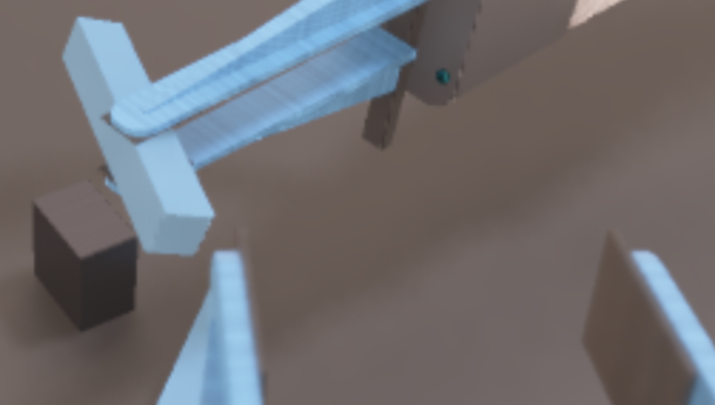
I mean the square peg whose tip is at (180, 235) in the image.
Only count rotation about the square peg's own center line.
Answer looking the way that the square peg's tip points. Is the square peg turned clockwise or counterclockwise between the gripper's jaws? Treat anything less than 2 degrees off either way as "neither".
Counterclockwise
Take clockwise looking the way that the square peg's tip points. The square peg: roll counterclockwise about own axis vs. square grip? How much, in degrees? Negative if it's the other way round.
16
